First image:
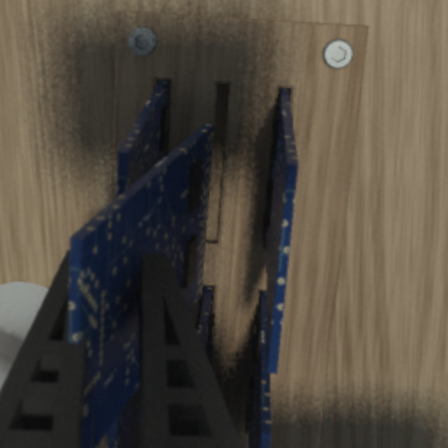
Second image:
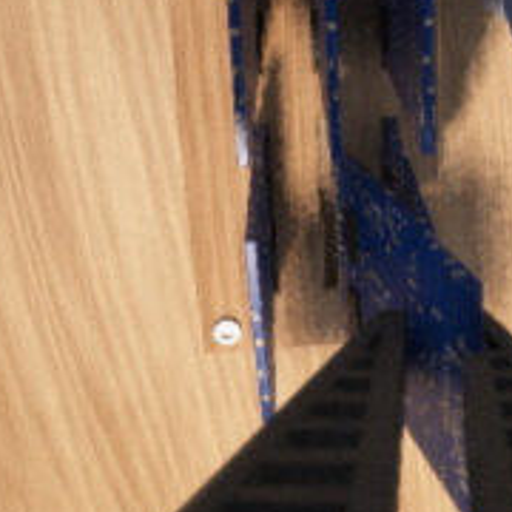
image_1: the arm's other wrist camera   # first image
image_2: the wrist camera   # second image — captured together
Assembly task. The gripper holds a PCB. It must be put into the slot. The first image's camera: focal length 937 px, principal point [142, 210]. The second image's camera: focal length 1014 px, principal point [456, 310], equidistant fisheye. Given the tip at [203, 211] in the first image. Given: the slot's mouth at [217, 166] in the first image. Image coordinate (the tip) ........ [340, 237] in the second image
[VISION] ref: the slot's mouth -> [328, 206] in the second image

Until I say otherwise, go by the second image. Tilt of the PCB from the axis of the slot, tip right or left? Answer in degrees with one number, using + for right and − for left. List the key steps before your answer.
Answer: Tip at [340, 237]
50 mm back along its center line: [438, 365]
If it were straight, that would be at [362, 382]
The difference has a component of 78.1 px right
At about 7.67 px/mm, that's 78.1 / 7.67 = 10.2 mm
Its rear end leans asin(10.2 / 50) = 12° that way, so its tip points left
Final answer: -12

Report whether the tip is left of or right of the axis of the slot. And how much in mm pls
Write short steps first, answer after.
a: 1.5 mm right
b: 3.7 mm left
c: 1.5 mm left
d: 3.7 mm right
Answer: Tip at [340, 237], slot at [328, 206]
Gap along the axis ≈ 22.7 mm
Pushed straight in, it lands at [334, 193]
Its miss has a component of 7.7 px right
Scale that way ≈ 5.13 px/mm
Offset = 7.7 / 5.13 = 1.5 mm
Final answer: a

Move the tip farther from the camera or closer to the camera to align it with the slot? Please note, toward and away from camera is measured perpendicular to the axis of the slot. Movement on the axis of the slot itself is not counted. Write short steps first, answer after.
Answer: The second image: tip at [340, 237], slot at [328, 206]
The first image: tip at [203, 211], slot at [217, 166]
Let g be the gap along the axis, d the offset away from the second image's camera, and s the offset to the right in the second image
s ≈ 1.5 mm
In the second image it looks 5.6 mm out along the axis: 0.35 g + 0.94 d - 0.01 s = 5.6
In the first image it looks 8.7 mm out along the axis: 0.27 g - 0.95 d + 0.17 s = 8.7
Solving: g = 22.6 mm, d = -2.5 mm
Final answer: Farther
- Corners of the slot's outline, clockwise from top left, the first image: [217, 83], [230, 84], [217, 245], [205, 244]
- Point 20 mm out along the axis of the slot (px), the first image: [212, 194]
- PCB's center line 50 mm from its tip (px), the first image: [109, 320]
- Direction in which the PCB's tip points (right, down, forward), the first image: [0.32, -0.30, 0.90]
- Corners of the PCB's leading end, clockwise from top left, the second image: [331, 144], [341, 143], [349, 324], [340, 325]
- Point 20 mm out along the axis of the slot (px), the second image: [333, 245]
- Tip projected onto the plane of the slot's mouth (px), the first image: [210, 178]

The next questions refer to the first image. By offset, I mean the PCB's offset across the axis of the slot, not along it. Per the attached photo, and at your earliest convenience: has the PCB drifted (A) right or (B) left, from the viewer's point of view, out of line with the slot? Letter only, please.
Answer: B

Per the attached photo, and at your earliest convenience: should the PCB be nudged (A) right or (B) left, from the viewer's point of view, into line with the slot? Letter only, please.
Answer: A

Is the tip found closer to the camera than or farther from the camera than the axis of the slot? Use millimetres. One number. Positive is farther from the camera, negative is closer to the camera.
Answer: 2.7
